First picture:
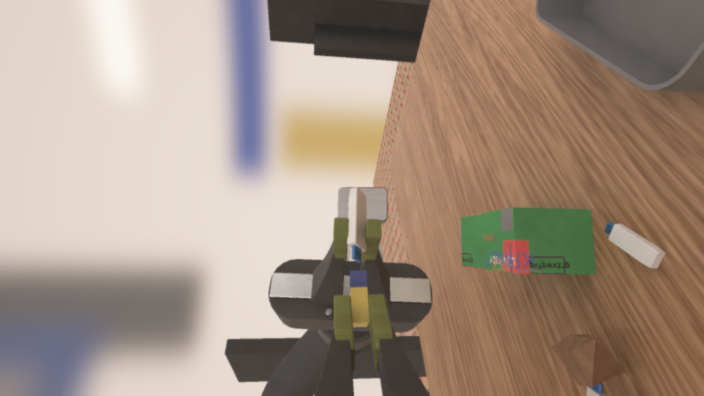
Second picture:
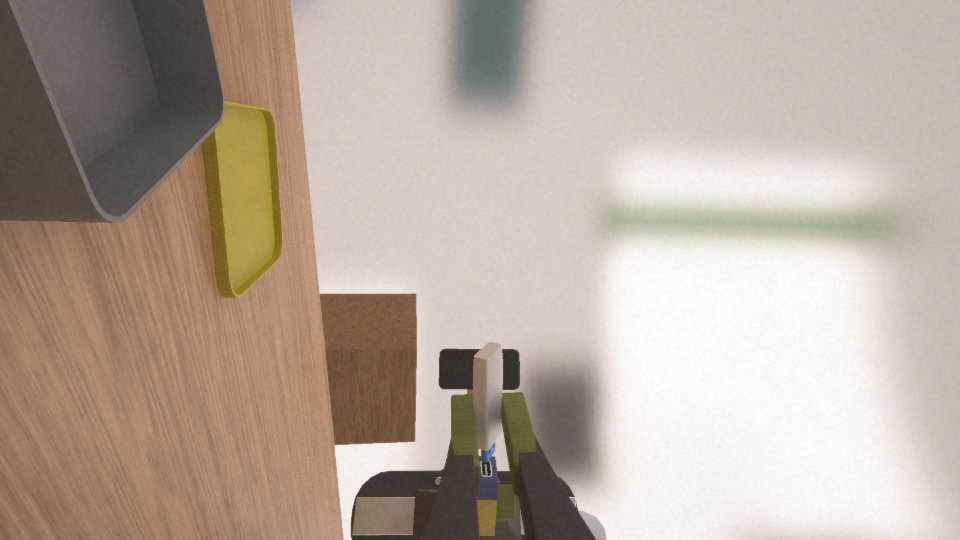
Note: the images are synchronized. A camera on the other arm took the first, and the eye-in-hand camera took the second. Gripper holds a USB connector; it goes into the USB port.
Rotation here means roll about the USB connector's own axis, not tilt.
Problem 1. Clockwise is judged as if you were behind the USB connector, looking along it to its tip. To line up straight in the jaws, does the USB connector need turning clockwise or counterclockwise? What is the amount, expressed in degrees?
30 deg counterclockwise
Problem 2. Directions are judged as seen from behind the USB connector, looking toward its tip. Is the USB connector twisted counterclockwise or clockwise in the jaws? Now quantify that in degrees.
30 deg clockwise
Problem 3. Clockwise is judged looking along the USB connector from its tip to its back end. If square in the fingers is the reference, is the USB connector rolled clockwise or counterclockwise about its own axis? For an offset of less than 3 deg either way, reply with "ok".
Counterclockwise
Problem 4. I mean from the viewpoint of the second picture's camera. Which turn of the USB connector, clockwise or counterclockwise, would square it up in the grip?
Counterclockwise
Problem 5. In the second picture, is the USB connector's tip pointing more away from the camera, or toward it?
Away
